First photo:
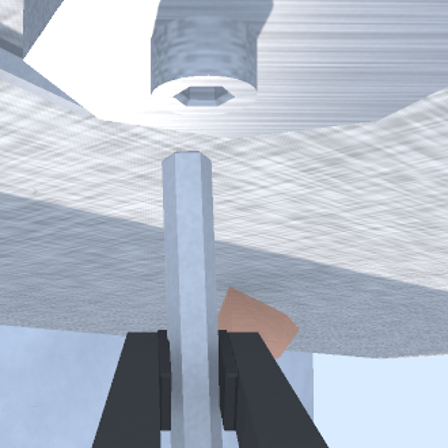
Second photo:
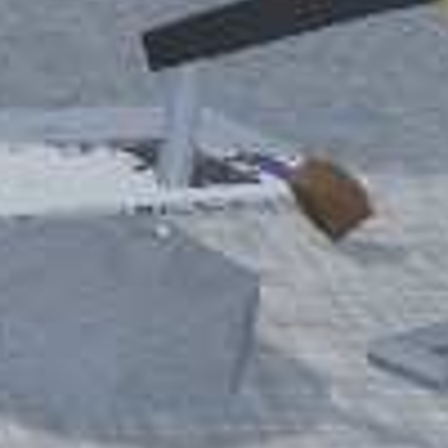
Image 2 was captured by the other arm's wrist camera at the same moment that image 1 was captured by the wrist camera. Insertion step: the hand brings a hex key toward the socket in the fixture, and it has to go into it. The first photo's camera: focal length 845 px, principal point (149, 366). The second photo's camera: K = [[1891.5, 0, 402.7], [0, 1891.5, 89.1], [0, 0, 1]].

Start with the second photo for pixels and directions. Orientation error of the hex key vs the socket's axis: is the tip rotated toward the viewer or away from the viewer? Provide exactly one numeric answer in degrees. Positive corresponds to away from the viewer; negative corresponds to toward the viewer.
3.4

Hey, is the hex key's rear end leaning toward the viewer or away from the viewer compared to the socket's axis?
Toward

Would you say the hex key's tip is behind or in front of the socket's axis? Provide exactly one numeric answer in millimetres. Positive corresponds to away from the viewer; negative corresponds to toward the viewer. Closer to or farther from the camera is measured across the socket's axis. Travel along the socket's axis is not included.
1

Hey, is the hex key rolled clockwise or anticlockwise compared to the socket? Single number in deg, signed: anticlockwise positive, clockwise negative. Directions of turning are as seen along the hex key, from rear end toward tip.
1.0

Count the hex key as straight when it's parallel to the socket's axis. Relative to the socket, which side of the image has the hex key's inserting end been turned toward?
Left

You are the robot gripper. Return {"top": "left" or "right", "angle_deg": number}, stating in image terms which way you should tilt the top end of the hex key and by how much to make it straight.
{"top": "left", "angle_deg": 2.5}

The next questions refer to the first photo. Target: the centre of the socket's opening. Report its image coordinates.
(203, 96)

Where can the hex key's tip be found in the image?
(186, 158)

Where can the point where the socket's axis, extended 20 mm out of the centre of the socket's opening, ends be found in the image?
(204, 257)

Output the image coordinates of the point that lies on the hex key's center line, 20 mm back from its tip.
(192, 321)

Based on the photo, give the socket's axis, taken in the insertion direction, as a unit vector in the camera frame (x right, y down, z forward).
[0.00, -1.00, 0.06]

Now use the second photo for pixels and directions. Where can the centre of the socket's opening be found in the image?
(147, 230)

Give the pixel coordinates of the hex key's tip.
(171, 184)

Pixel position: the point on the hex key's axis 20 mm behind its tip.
(188, 73)

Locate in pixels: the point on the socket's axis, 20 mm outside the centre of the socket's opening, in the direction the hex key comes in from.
(159, 118)

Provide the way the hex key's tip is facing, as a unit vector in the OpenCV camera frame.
[-0.18, 0.95, 0.26]

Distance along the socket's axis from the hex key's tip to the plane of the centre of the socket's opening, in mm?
8 mm

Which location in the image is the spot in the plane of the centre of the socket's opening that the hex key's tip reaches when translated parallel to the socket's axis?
(166, 231)

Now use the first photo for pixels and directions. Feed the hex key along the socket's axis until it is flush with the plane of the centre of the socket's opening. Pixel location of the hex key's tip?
(186, 89)
